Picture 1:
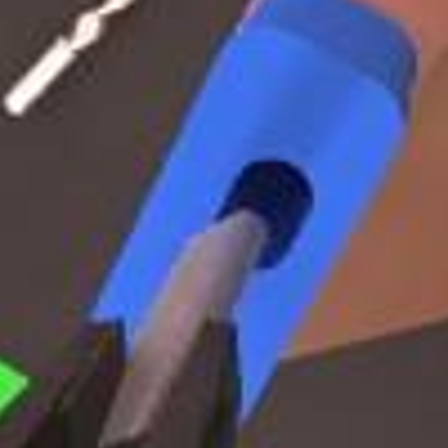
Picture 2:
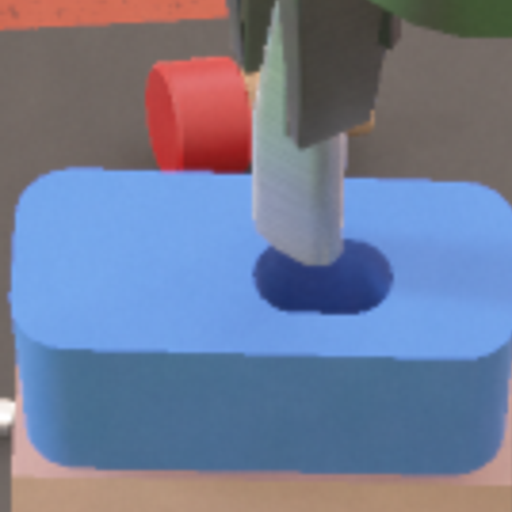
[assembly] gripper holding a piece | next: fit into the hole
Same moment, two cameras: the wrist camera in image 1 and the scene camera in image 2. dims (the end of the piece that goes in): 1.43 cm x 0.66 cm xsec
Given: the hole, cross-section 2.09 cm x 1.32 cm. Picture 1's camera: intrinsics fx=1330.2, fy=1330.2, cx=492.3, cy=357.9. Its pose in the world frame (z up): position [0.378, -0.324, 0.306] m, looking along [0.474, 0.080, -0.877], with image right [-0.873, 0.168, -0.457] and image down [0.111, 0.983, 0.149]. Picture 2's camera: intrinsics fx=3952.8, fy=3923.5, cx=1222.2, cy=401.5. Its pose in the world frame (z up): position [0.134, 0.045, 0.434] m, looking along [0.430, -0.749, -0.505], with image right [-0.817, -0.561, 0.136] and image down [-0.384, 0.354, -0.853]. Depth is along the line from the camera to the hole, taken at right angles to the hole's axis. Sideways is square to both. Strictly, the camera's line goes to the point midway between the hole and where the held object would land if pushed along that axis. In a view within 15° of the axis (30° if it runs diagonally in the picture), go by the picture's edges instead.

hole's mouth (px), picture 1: (263, 215)
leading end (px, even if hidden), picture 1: (231, 231)
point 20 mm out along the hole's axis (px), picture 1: (241, 262)
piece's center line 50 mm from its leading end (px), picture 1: (160, 371)
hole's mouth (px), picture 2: (323, 276)
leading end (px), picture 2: (297, 247)
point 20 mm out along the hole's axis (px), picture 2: (324, 211)
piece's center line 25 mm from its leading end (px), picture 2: (298, 163)
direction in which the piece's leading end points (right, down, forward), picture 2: [-0.21, 0.46, 0.86]
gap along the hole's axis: 3.0 mm
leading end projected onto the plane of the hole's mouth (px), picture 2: (297, 256)
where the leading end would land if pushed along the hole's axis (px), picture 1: (234, 225)
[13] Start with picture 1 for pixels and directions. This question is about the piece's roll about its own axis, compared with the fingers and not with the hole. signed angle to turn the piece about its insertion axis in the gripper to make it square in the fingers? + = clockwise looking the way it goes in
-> +29°
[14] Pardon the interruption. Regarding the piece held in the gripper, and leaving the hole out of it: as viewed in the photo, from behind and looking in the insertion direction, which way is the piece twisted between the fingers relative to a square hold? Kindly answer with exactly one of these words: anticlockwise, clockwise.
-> anticlockwise
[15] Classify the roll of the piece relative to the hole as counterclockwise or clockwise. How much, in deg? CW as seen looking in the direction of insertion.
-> clockwise, 31 degrees
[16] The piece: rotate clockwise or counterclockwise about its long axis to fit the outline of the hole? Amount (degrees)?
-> counterclockwise, 31 degrees
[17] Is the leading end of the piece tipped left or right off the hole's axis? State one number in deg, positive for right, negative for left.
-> 0
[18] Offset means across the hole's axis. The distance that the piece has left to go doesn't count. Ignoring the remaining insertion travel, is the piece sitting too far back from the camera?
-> Yes.
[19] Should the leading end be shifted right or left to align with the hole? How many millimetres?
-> right, 3.4 mm
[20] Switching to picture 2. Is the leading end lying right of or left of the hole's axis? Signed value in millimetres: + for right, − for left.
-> -3.9
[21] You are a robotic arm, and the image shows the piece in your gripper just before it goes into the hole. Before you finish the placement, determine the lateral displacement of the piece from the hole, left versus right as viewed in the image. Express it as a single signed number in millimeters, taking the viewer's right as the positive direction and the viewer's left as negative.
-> -3.9 mm
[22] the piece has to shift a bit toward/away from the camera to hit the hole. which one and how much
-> toward, 3.3 mm
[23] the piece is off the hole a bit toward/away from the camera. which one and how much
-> away, 3.3 mm
